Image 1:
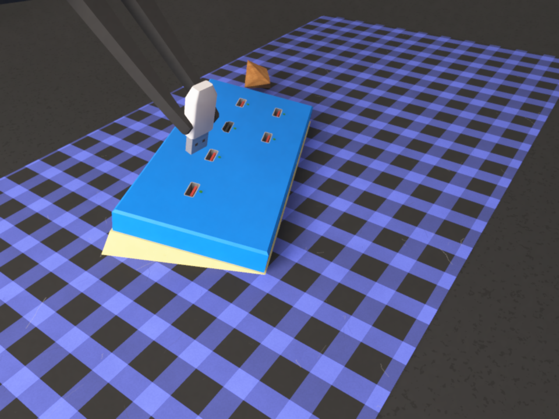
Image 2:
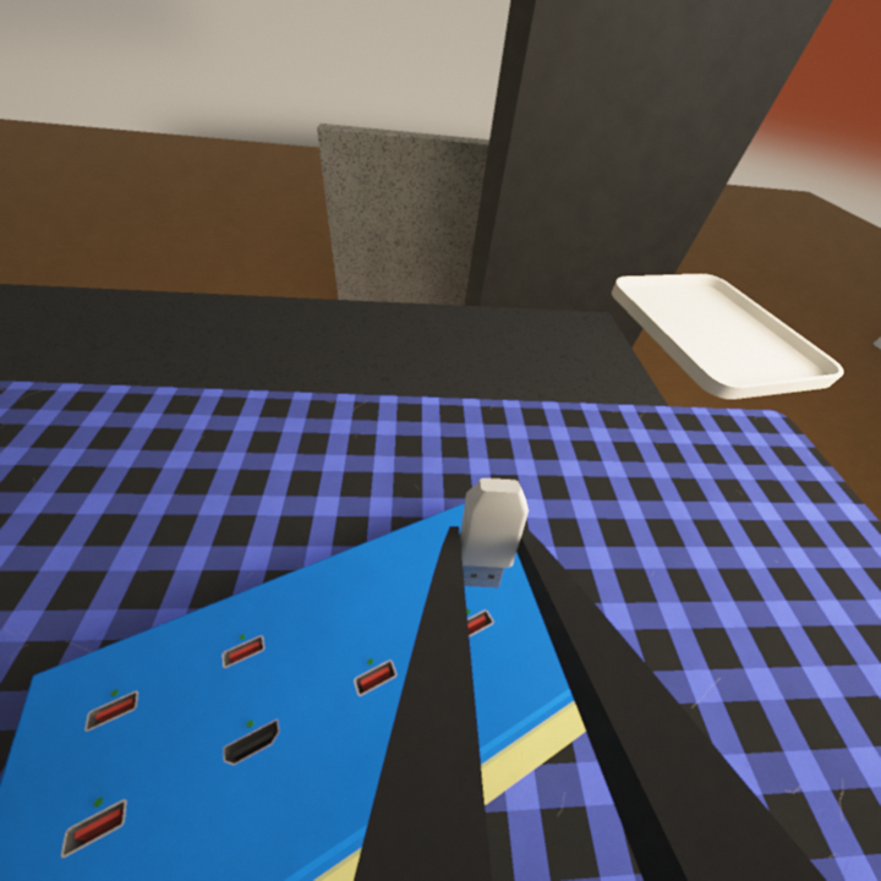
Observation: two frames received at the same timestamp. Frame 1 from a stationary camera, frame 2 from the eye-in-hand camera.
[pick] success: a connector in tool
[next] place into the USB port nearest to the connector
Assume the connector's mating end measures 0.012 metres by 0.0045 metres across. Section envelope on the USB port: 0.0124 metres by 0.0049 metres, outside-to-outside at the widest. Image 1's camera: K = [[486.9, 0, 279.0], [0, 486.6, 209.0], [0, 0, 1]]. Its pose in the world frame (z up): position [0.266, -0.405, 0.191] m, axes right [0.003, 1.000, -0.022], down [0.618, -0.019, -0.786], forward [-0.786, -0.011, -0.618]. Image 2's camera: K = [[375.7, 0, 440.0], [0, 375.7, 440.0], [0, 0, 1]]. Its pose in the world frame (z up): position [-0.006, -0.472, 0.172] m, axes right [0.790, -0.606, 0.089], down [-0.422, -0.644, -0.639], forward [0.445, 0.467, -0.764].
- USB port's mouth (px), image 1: (192, 189)
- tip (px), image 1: (196, 148)
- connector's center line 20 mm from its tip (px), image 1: (199, 118)
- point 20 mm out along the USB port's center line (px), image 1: (194, 161)
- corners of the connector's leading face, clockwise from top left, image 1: (185, 150), (201, 141), (207, 146), (191, 155)
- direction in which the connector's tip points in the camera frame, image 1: [-0.20, 0.67, 0.72]
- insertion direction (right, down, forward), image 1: [-0.19, 0.75, 0.64]
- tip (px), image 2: (479, 581)
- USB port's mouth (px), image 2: (475, 624)
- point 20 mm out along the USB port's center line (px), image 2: (478, 595)
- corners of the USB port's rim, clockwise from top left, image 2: (456, 626), (485, 610), (493, 622), (463, 638)
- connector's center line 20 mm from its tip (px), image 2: (488, 538)
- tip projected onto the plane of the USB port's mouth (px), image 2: (474, 624)
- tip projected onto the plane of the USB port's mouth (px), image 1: (192, 189)
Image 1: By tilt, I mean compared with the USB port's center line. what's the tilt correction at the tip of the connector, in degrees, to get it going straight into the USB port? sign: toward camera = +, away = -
+6.5°
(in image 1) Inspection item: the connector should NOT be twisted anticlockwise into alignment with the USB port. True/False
False
